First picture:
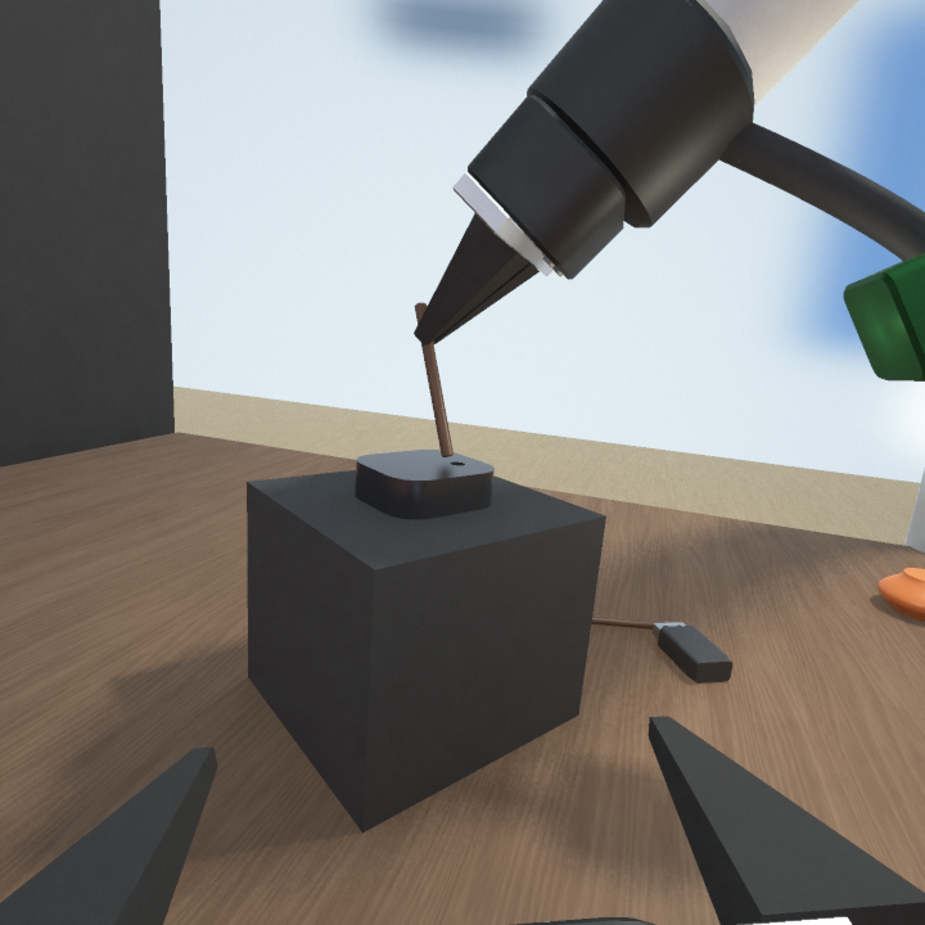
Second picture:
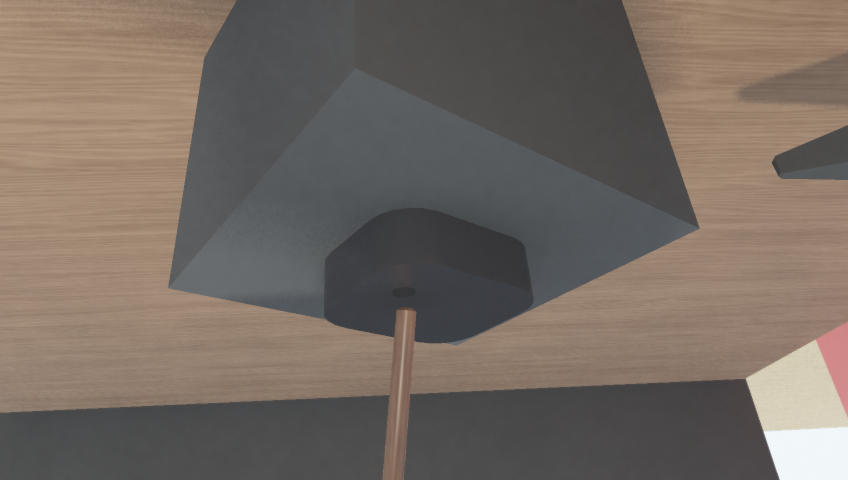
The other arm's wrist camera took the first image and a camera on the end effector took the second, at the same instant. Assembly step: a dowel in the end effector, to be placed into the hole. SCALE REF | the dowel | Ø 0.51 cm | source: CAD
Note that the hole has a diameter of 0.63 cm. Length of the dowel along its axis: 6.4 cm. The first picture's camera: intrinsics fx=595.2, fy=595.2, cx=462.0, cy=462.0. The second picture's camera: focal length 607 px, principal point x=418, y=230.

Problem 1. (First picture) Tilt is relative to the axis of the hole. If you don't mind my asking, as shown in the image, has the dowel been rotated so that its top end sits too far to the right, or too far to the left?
Its top end sits 15° too far to the left.

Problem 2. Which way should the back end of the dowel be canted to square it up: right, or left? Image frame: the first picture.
It should be canted right.

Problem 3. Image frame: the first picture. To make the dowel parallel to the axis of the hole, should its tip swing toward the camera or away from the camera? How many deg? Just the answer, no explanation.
12° away

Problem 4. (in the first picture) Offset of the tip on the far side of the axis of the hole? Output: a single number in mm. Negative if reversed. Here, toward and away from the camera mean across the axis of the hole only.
1
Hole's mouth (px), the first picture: x=457, y=463
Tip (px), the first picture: x=447, y=456
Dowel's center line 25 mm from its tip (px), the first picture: x=437, y=397
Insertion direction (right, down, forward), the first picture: [-0.08, 0.97, 0.23]
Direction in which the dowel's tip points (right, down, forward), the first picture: [0.18, 0.98, 0.02]
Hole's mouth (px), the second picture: x=404, y=292
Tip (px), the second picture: x=406, y=308
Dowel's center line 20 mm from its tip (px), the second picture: x=400, y=389
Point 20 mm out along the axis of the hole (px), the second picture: x=408, y=370
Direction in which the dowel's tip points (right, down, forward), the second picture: [0.07, -0.97, 0.22]
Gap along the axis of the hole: 2 mm
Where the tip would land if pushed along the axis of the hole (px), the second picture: x=406, y=299
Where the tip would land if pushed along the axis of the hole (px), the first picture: x=447, y=462
